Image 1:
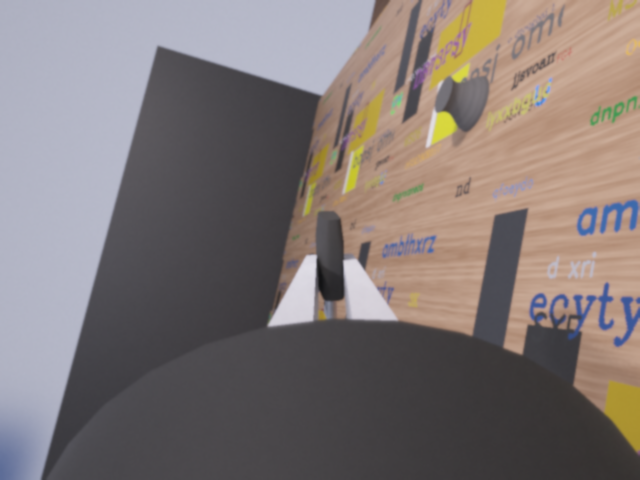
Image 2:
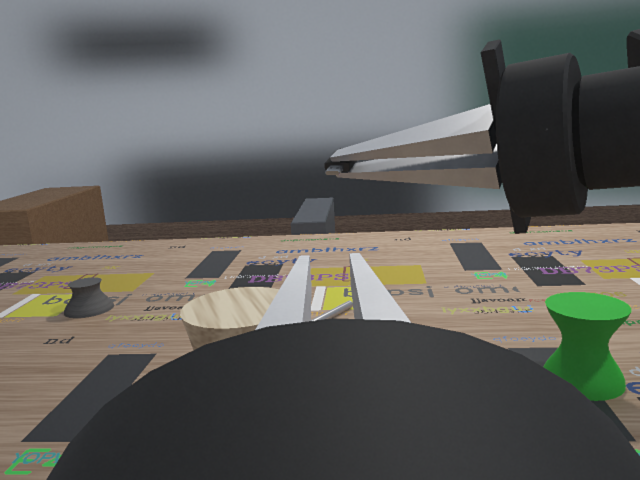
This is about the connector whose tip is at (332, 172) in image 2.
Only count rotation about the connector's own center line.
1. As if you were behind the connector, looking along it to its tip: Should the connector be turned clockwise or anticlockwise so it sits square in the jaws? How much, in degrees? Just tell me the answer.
9 degrees clockwise
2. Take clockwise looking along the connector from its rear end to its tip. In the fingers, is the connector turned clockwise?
No
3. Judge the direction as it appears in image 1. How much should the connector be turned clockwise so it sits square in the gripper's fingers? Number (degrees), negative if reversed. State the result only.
9
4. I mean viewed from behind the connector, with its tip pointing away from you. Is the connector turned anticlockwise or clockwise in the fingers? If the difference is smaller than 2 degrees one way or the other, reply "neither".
Anticlockwise
